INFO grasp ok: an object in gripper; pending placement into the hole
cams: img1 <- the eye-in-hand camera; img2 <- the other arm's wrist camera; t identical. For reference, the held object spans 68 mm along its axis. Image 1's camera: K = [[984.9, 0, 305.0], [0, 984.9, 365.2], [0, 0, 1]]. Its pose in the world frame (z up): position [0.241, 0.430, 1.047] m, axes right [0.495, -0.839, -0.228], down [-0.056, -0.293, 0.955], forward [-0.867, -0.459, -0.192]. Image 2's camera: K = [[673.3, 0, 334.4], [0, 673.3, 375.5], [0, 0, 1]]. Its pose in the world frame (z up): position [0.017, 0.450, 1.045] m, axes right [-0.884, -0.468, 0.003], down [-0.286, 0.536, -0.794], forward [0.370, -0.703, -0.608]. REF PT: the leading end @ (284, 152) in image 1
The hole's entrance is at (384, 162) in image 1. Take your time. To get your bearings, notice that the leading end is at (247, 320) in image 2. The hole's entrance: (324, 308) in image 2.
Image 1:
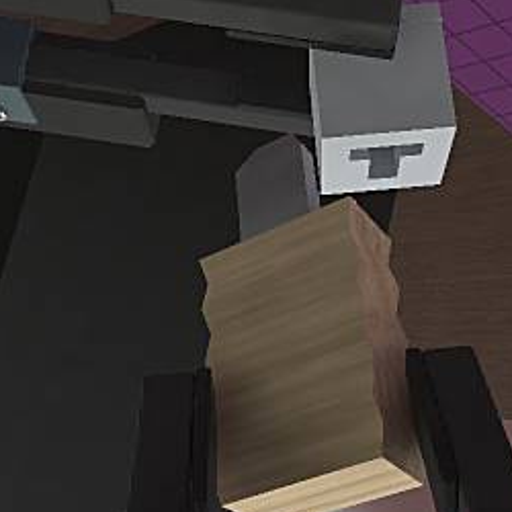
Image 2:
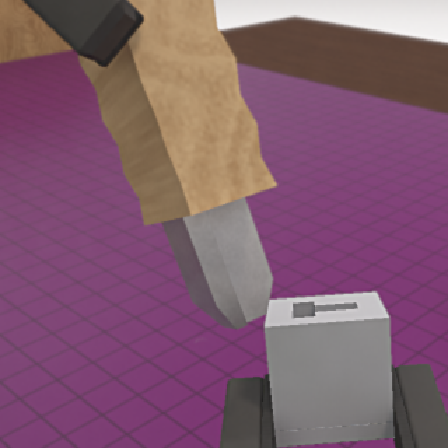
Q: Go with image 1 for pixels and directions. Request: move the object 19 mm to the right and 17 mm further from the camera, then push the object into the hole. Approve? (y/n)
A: No. Swing the object's tail end 13.6 degrees further from the camera, pivoting on its leading end. Twist it 28.1 degrees clockwise, as seen from its tail end. Then make that move, and slide it straight in.
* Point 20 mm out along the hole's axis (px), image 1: (396, 255)
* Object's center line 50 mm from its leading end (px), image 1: (311, 391)
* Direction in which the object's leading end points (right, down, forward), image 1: [-0.10, -0.88, 0.47]
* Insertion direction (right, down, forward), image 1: [-0.09, -0.96, 0.25]
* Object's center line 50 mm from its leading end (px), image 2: (146, 46)
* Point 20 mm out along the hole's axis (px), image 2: (318, 216)
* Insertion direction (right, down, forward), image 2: [0.06, 0.94, 0.33]
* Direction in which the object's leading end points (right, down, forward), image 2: [0.30, 0.90, 0.31]
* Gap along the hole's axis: 3 mm
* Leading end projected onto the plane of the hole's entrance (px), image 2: (249, 337)
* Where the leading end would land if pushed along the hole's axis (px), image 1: (282, 135)

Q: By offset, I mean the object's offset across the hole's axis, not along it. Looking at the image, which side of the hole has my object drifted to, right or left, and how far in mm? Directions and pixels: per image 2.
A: Left, 16 mm

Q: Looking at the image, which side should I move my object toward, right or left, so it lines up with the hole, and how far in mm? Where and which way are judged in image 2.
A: Right, 16 mm
